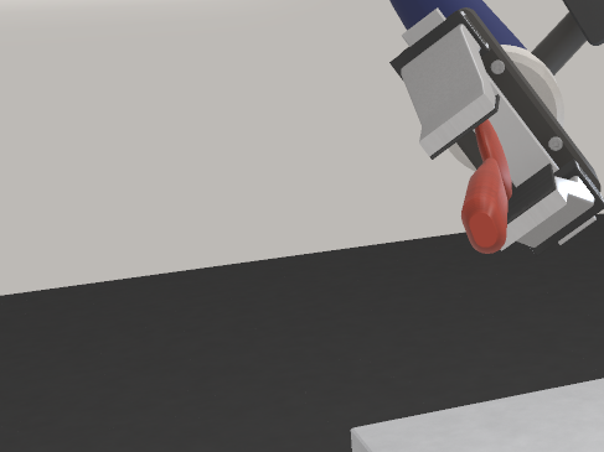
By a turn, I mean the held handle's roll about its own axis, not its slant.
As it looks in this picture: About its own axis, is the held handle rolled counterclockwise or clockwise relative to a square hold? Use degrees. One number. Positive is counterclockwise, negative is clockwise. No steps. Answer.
-16.5
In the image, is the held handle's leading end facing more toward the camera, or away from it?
Toward
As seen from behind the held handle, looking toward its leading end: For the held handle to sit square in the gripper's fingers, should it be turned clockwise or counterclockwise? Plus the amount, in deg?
Clockwise, 16.5°
